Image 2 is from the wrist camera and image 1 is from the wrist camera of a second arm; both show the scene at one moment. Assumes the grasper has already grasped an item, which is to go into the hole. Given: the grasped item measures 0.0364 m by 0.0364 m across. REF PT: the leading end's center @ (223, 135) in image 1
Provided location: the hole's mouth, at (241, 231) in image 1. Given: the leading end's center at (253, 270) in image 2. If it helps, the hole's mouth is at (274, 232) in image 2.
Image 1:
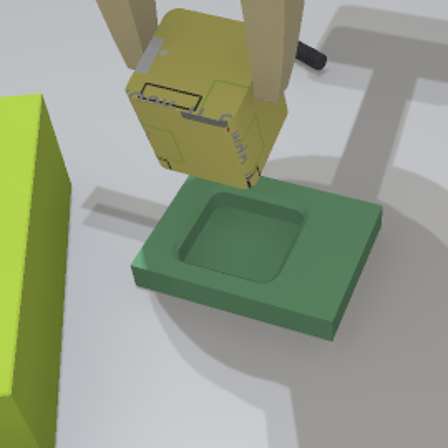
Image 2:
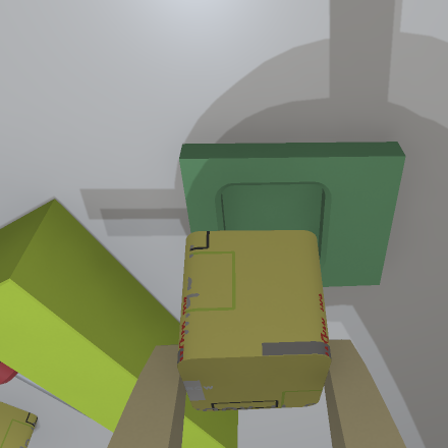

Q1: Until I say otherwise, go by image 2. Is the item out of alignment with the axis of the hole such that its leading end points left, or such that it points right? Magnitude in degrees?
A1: 0.7° right

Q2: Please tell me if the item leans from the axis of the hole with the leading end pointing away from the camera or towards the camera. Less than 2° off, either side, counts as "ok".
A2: Towards

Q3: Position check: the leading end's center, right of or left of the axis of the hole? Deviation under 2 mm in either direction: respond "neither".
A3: Left

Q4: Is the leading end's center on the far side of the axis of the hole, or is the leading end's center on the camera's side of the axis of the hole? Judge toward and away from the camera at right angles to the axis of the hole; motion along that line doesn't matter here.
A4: Camera's side

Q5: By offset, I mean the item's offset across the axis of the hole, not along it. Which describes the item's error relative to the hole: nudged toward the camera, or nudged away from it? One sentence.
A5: It's nudged toward the camera.
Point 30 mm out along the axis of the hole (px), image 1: (234, 170)
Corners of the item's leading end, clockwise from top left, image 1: (196, 82), (291, 105), (252, 192), (154, 165)
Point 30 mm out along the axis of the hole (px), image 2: (278, 284)
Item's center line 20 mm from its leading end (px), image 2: (254, 327)
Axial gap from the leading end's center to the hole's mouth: 34.6 mm
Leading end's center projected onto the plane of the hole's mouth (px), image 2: (251, 209)
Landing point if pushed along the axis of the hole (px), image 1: (232, 207)
